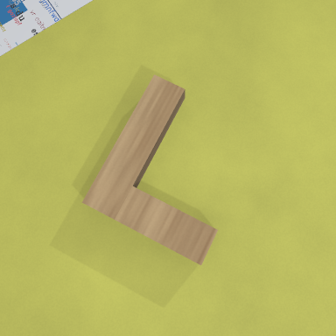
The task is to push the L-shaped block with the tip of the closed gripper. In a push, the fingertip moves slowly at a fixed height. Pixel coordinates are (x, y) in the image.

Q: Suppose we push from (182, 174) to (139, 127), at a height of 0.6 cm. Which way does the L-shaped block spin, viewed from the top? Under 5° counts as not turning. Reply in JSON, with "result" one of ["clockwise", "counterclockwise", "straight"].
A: {"result": "counterclockwise"}
